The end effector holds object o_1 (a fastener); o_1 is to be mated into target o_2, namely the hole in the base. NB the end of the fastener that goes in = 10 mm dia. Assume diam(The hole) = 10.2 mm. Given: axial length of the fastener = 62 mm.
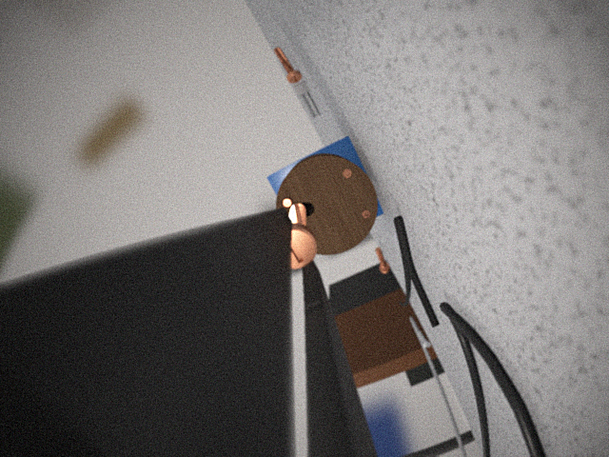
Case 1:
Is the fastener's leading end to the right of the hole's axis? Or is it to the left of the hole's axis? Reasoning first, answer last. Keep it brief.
Tip at (298, 210), hole at (306, 209)
Gap along the axis ≈ 10.4 mm
Pushed straight in, it lands at (299, 206)
Its miss has a component of 7.5 px to the left
Scale that way ≈ 1.5 px/mm
Offset = 7.5 / 1.5 = 5.0 mm
So: Left
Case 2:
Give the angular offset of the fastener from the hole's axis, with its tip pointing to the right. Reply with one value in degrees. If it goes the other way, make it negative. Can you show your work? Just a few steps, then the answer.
Tip at (298, 210)
50 mm back along its center line: (295, 239)
If it were straight, that would be at (291, 238)
The difference has a component of 3.6 px to the right
At about 2.2 px/mm, that's 3.6 / 2.2 = 1.6 mm
Its rear end leans asin(1.6 / 50) = 2° that way, so its tip points to the left
So: -2
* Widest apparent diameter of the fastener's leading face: 15 px
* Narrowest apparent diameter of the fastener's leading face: 15 px
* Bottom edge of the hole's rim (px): (306, 216)
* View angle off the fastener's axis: 15 degrees
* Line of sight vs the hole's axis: 14 degrees
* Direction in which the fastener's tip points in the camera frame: [0.03, -0.36, 0.93]
